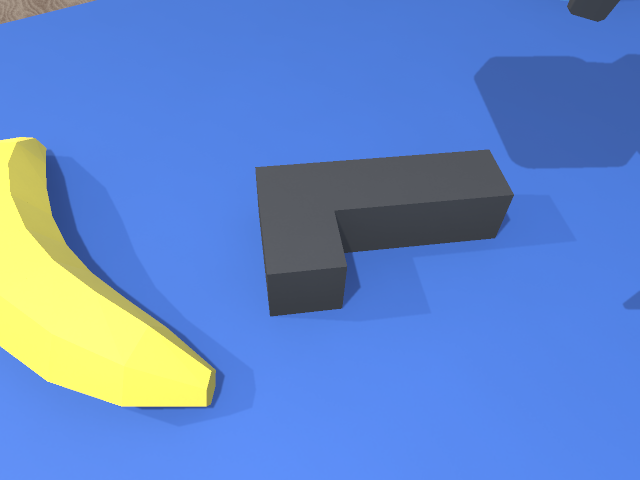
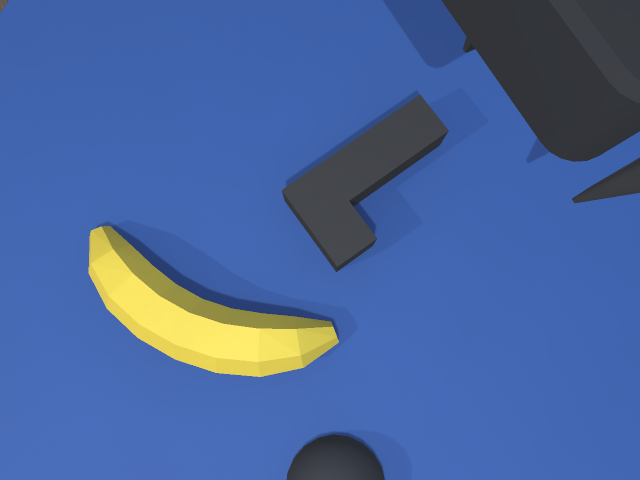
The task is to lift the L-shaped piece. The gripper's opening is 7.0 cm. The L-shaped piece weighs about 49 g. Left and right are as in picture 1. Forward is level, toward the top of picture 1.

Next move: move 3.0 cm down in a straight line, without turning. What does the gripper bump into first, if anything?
Nothing
